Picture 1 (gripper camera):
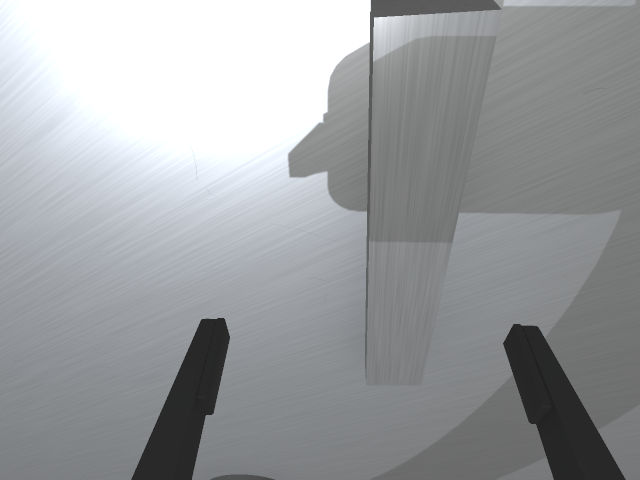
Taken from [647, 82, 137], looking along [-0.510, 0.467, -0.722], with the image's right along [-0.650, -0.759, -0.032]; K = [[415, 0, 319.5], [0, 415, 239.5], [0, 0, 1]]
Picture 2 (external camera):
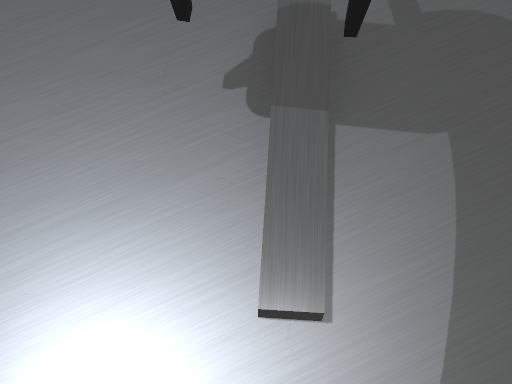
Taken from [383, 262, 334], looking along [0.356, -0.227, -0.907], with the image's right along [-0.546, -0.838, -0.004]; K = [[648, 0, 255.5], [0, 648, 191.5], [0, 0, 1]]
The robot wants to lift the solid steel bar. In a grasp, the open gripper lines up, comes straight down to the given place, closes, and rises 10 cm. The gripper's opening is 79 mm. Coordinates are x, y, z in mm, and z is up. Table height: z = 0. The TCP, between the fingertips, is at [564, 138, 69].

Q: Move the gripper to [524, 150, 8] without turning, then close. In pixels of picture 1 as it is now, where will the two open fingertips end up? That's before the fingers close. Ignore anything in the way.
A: [303, 263] and [479, 265]

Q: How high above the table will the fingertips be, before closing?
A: 8 mm

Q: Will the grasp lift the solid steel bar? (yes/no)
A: yes

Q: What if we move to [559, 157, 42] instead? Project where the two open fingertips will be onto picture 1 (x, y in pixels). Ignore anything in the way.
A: [218, 289] and [439, 293]

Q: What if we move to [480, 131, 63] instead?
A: [407, 403] and [612, 409]

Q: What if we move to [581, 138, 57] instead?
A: [191, 264] and [469, 269]

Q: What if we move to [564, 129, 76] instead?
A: [246, 335] and [549, 341]
